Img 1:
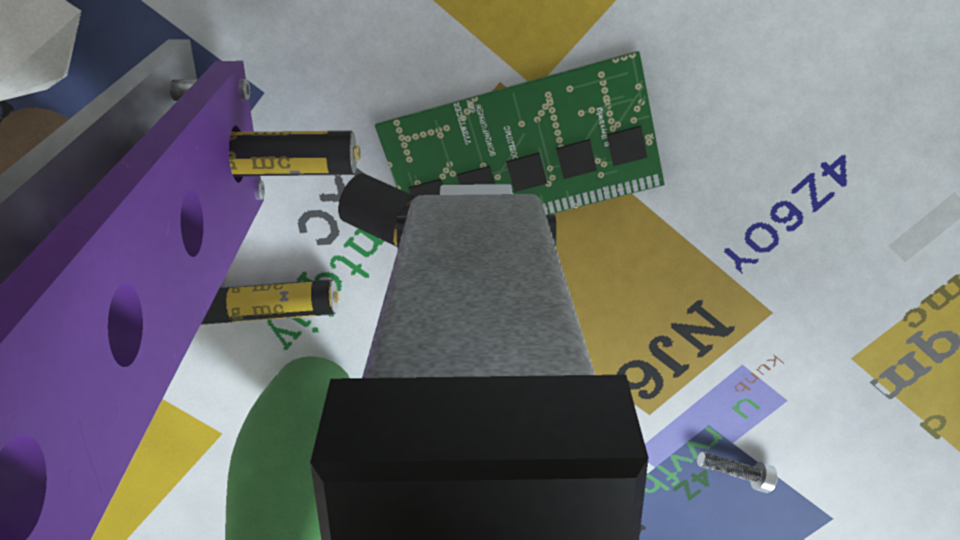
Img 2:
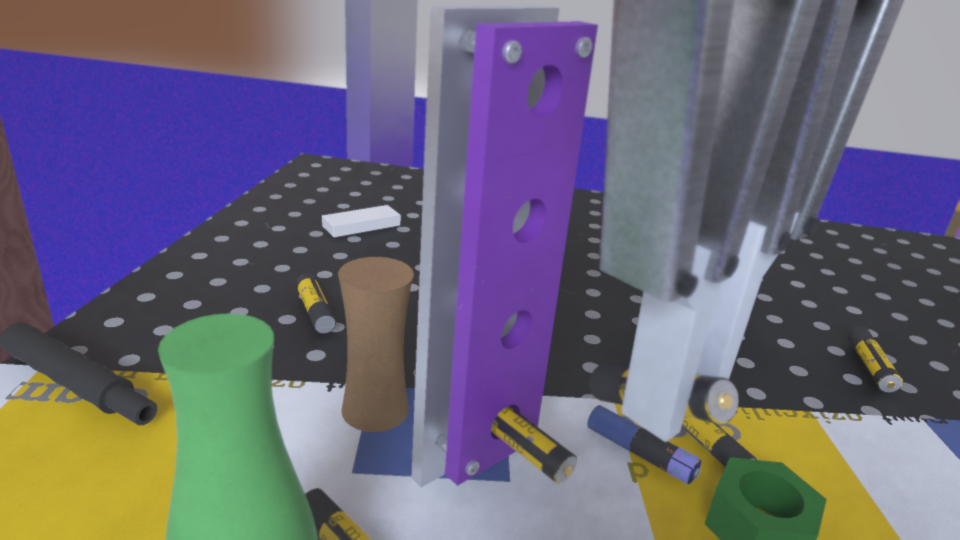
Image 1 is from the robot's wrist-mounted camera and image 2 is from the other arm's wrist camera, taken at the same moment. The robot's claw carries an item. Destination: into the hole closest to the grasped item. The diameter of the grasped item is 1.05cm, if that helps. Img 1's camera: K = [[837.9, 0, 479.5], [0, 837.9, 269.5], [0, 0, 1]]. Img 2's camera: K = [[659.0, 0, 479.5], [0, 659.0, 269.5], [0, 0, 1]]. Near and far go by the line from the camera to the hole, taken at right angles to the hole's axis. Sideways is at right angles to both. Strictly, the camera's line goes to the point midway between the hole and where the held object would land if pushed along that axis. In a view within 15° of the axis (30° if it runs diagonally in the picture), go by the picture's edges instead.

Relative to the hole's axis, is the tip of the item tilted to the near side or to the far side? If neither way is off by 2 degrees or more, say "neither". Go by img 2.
far side
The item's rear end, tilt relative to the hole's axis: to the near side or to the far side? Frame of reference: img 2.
near side
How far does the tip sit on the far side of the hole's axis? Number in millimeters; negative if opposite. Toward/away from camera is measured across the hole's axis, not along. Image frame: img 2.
4.8
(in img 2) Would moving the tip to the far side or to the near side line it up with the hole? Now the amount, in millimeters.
4.8 mm to the near side
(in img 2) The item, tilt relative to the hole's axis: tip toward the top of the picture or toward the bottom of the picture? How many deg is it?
15 degrees down
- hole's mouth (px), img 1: [192, 223]
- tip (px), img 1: [352, 197]
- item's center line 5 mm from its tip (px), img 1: [373, 206]
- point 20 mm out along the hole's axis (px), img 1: [293, 221]
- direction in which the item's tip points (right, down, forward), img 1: [-0.86, -0.40, 0.33]
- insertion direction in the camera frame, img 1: [-1.00, 0.01, 0.00]
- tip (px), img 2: [603, 382]
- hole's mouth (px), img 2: [516, 329]
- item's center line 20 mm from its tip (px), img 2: [651, 389]
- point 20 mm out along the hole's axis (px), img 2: [564, 360]
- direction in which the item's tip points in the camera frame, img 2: [-0.45, 0.06, 0.89]
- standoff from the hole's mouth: 31.9 mm
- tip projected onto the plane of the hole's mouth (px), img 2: [525, 332]
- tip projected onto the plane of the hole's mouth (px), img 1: [192, 199]
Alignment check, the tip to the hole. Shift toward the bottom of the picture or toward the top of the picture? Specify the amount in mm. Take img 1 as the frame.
4.8 mm down
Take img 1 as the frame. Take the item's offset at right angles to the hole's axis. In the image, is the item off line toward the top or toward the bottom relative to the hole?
Toward the top
